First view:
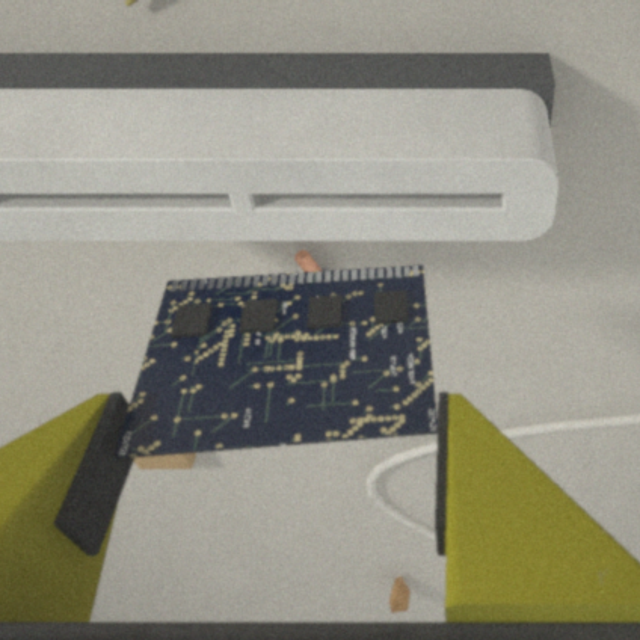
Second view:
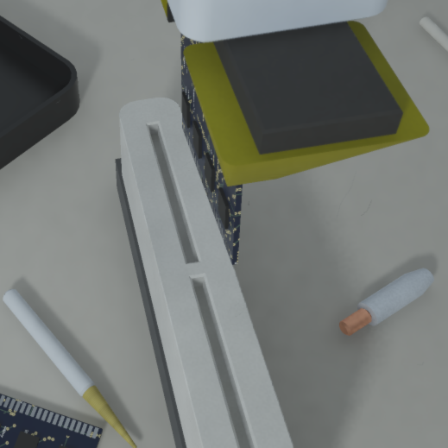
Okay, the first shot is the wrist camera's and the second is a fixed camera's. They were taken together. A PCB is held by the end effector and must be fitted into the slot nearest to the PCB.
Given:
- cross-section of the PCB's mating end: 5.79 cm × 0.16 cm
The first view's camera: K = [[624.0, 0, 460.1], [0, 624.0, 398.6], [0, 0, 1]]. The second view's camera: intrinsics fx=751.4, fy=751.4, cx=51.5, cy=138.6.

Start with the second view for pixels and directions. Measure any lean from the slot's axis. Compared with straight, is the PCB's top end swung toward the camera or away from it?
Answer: The top end is swung away from the camera.
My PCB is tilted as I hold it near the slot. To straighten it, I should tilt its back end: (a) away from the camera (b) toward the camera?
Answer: b
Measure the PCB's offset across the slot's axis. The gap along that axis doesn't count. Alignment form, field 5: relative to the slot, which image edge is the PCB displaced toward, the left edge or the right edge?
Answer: Right edge
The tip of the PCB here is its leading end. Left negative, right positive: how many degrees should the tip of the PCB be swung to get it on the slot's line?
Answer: -3°
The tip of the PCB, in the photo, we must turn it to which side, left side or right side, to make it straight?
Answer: left
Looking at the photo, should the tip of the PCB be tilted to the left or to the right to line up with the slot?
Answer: To the left.
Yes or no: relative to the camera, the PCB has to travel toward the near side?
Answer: No
